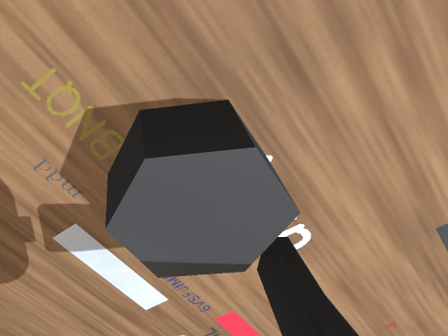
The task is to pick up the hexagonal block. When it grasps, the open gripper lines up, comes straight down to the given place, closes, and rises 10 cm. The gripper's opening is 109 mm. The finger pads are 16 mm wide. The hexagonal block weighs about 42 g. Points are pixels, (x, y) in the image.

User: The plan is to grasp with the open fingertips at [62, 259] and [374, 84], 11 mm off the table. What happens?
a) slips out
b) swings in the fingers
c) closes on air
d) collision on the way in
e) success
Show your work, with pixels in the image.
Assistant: Way in: clear.
The fingers overlap it by 15 mm from their tips.
Width at the pads: 45 mm
Once gripped, the pads press on it head-on.
Weight: about 42 g
Center of mass: [192, 190], 1 mm horizontally from the middle of where it's gripped
The pads can hold that.
Answer: e
